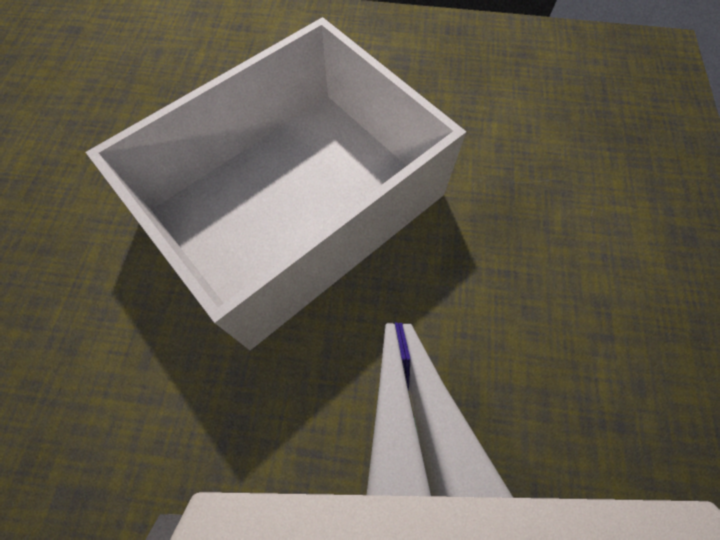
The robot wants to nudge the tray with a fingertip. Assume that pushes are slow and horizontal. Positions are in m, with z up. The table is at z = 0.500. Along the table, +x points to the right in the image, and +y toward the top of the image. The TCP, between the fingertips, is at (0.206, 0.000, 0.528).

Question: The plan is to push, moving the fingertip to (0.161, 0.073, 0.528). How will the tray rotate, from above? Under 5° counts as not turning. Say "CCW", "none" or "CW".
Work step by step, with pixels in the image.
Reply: The push goes from (397, 336) to (298, 188).
In the image, it goes mostly up.
The center of mass is at (290, 183). Projected to the push's height, it's at (286, 172).
The push's line passes through the center of mass.
Pushing up, through the center of mass, slides it with almost no turn.
Answer: none

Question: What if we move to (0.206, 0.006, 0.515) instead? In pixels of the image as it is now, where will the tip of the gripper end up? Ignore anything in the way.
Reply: (394, 330)

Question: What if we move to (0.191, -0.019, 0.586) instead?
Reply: (363, 357)

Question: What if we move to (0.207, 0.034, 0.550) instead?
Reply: (403, 238)
